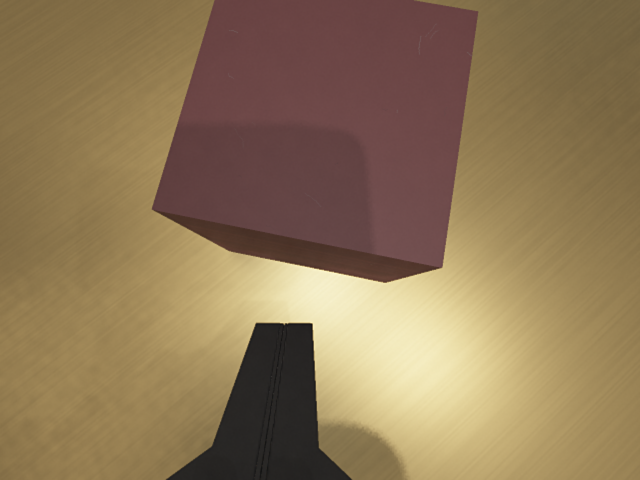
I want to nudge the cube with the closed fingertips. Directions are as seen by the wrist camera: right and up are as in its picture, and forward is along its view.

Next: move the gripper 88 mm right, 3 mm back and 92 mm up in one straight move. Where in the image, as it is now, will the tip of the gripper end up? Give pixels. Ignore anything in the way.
(603, 10)

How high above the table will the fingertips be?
48 mm

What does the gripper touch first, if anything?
The cube
